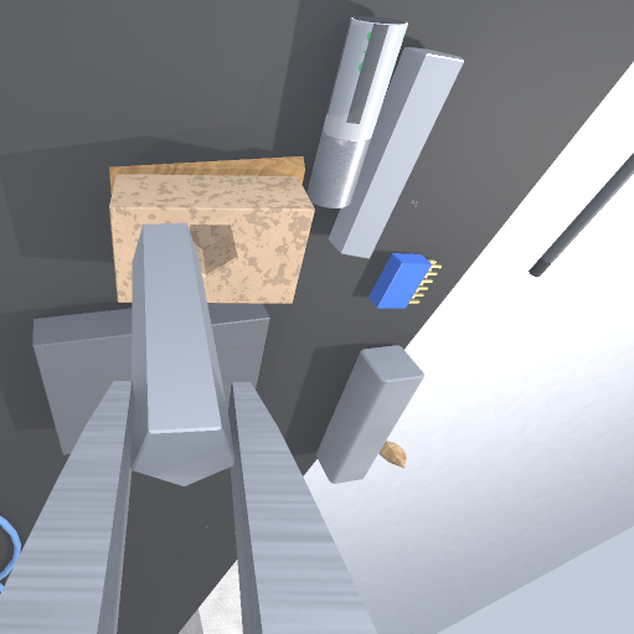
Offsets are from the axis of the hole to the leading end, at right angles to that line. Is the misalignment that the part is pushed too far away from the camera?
No
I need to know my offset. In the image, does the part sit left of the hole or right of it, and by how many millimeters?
Left of it, 16.3 mm
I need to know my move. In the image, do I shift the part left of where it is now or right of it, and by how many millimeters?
Right of it, 16.3 mm
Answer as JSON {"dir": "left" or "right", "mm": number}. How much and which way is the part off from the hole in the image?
{"dir": "left", "mm": 16.3}
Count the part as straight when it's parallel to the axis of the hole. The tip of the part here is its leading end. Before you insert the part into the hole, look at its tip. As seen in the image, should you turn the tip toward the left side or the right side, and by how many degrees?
The right side, 2.9 degrees
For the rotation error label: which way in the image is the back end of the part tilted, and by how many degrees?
Right, 2.9°
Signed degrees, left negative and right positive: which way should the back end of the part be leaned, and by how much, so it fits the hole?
-2.9°
